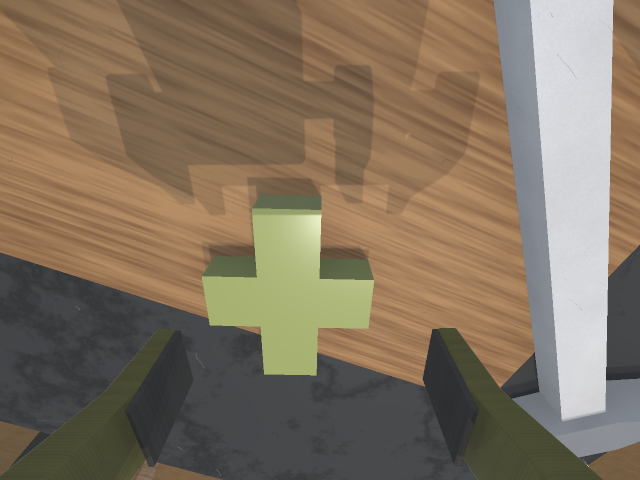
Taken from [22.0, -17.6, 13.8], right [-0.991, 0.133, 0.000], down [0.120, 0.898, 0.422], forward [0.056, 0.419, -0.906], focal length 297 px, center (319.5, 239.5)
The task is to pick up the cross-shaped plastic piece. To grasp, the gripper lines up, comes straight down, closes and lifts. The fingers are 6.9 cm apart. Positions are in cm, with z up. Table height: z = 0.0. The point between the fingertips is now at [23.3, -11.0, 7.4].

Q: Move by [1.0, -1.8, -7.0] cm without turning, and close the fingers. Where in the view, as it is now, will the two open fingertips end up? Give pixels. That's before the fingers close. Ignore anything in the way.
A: [215, 216] and [359, 215]

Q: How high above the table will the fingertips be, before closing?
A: 0.4 cm

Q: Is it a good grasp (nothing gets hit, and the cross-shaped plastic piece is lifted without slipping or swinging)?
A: Yes
